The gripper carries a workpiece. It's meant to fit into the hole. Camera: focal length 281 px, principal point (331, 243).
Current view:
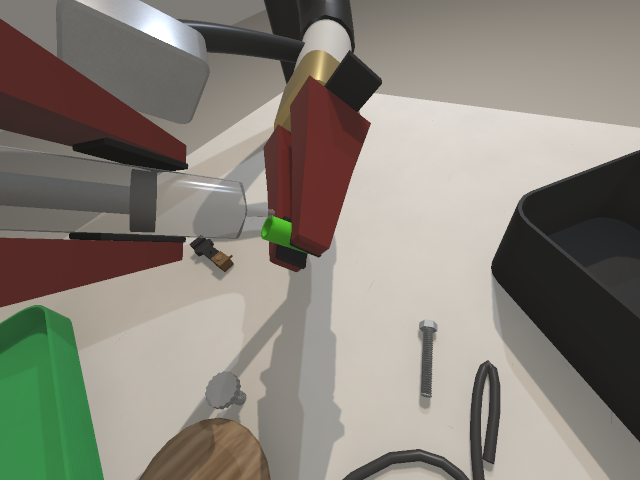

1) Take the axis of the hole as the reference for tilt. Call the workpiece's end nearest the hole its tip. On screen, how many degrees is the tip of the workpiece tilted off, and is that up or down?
15°, up
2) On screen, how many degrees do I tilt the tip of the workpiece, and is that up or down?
15°, down
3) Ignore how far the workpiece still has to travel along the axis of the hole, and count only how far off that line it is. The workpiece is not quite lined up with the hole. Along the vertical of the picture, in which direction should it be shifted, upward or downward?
Downward
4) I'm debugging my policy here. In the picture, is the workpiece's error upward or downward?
Upward
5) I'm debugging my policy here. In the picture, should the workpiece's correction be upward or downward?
Downward
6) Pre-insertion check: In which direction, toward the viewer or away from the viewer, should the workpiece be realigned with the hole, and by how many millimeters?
Away from the viewer, 3.6 mm
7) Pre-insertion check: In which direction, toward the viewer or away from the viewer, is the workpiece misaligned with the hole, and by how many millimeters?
Toward the viewer, 3.6 mm
